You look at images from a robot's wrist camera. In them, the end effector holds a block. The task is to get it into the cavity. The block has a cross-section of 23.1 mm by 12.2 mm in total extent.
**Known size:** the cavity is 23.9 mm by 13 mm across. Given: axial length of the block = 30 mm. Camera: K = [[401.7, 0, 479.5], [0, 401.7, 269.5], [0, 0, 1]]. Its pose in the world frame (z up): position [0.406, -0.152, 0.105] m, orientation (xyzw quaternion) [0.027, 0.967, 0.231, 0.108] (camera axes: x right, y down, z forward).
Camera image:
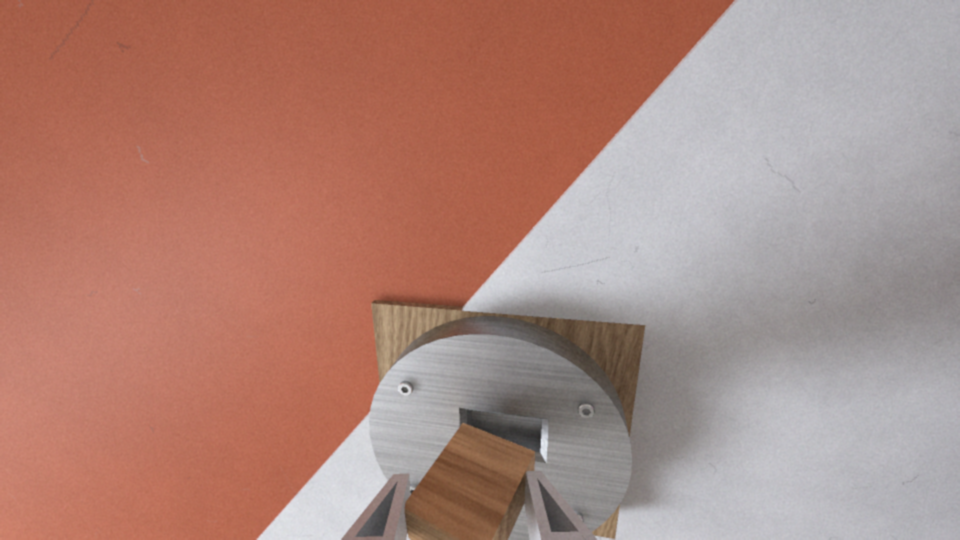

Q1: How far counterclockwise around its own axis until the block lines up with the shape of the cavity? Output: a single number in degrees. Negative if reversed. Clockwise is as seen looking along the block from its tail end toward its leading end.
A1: 0
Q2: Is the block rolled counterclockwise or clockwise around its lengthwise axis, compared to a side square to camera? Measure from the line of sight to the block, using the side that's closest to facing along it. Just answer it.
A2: counterclockwise
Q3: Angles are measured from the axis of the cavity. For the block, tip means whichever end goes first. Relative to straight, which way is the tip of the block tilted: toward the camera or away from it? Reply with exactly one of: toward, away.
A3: toward
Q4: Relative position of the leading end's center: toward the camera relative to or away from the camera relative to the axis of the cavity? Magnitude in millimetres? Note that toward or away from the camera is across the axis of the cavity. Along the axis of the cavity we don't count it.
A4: 1.7 mm toward
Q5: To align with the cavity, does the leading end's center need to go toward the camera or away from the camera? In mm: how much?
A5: 1.7 mm away
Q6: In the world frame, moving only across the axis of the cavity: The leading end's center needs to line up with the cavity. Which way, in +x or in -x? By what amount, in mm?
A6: 0.1 mm +x
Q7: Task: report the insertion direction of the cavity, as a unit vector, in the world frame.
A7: [0.01, 0.14, -0.99]
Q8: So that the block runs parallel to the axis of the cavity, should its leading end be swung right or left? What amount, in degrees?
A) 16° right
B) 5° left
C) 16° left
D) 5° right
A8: C
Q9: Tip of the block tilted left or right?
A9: Right
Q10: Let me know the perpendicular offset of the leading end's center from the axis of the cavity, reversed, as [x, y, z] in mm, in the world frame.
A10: [0.1, 1.7, 0.2]
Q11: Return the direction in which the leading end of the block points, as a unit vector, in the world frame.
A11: [-0.29, 0.02, -0.96]
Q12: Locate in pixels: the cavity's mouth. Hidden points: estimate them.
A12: (502, 435)
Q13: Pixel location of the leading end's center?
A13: (498, 450)
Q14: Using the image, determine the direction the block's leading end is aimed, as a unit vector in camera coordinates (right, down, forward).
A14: [0.48, -0.41, 0.78]
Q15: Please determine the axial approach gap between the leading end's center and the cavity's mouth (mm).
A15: 8.2
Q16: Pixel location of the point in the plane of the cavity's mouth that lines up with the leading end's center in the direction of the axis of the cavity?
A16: (502, 430)
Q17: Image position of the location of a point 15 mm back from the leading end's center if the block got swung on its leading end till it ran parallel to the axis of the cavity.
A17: (489, 492)
